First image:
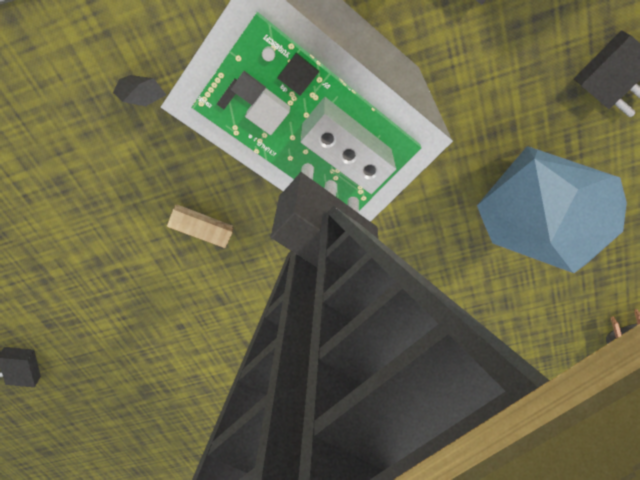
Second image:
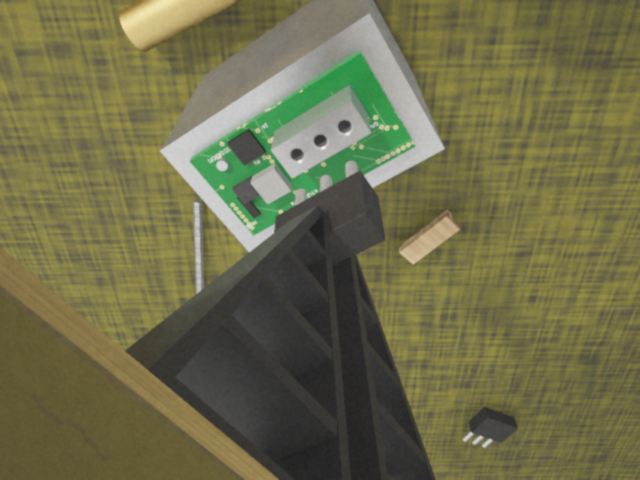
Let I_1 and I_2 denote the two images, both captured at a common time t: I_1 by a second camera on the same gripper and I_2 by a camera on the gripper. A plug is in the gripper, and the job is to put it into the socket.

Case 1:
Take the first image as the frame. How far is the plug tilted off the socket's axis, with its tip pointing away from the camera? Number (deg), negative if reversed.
-1
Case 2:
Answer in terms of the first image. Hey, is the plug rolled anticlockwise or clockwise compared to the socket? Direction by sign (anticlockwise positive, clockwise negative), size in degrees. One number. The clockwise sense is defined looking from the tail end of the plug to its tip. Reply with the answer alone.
0
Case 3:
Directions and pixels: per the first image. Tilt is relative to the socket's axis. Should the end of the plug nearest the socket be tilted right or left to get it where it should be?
left
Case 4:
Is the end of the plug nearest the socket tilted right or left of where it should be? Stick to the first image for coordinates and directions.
right
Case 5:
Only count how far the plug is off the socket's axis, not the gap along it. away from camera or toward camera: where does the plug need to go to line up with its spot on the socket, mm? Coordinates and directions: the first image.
toward camera, 3 mm
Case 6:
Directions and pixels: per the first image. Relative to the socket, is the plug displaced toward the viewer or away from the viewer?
Away from the viewer
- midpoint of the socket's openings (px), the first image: (349, 155)
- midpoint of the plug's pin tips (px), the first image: (330, 185)
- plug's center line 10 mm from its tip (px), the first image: (329, 205)
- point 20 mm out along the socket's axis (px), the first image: (351, 190)
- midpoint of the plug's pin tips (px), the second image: (325, 180)
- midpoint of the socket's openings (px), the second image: (320, 141)
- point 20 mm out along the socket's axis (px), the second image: (319, 175)
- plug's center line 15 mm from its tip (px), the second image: (326, 211)
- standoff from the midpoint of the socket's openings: 11 mm
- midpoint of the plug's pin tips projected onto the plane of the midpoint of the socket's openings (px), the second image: (325, 161)
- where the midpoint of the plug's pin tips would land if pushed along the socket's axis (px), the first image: (330, 166)
